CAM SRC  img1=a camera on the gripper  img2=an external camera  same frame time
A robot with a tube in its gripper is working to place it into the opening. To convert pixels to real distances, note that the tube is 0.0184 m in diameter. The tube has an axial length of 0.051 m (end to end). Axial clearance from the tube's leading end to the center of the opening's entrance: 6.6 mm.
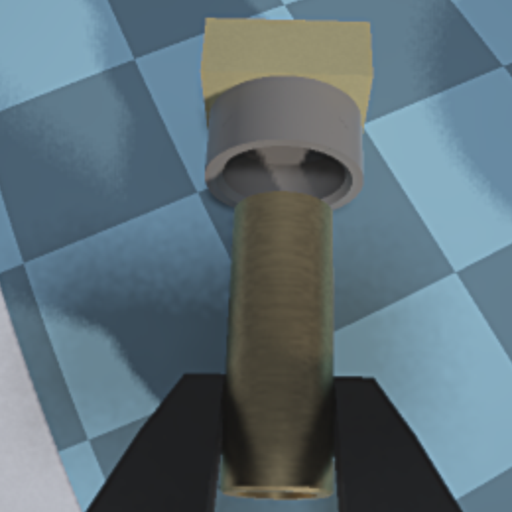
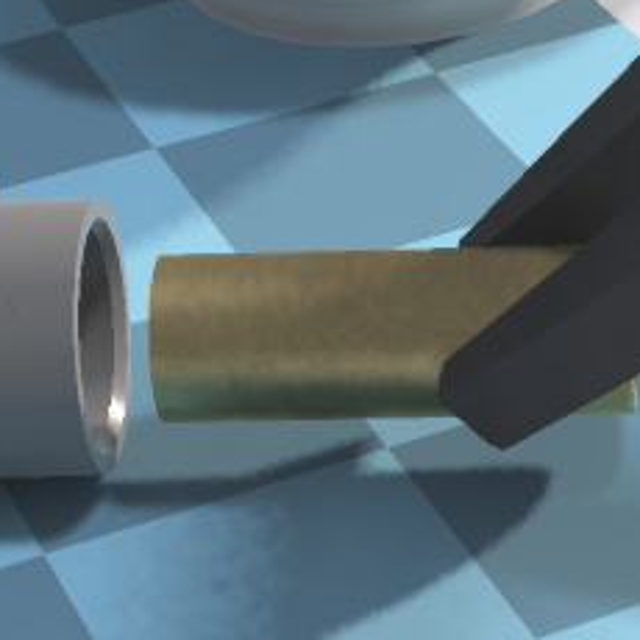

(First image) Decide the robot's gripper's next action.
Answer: It's lined up and straight, so guide it straight in.
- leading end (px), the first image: (283, 214)
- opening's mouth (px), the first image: (284, 182)
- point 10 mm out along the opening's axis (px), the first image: (282, 229)
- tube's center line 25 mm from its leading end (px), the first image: (280, 343)
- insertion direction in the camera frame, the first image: [0.01, -0.84, 0.54]
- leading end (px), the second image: (164, 338)
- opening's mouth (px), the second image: (103, 336)
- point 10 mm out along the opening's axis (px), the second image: (194, 333)
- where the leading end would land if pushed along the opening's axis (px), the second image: (104, 340)
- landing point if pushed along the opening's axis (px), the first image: (284, 183)
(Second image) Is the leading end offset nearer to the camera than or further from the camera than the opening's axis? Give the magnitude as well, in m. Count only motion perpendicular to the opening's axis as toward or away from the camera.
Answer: 0.000 m
